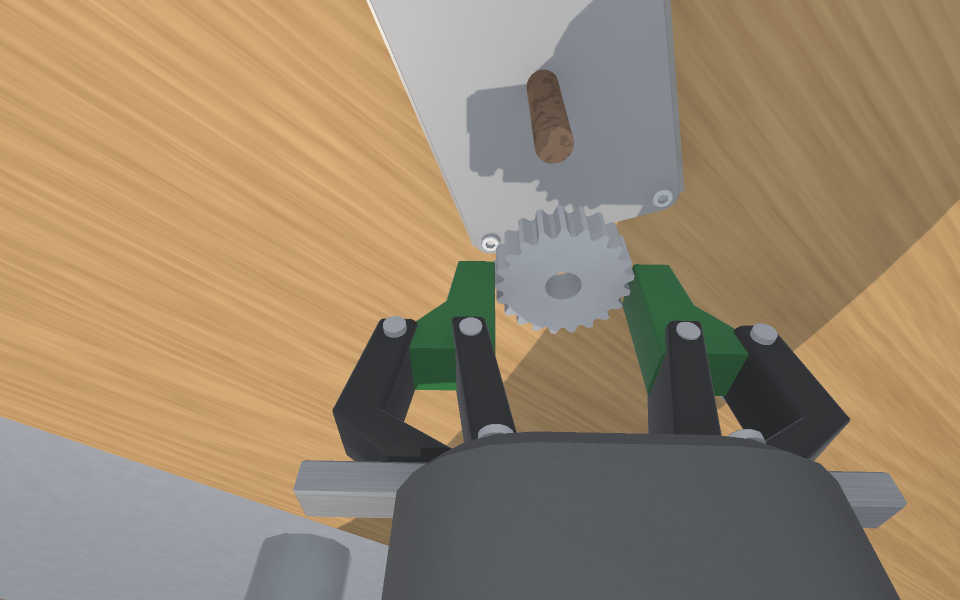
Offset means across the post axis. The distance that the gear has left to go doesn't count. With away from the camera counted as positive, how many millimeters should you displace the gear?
-30.1 mm
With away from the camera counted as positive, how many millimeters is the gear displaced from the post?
30.1 mm
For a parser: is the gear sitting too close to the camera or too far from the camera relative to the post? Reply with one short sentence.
It is too far from the camera.
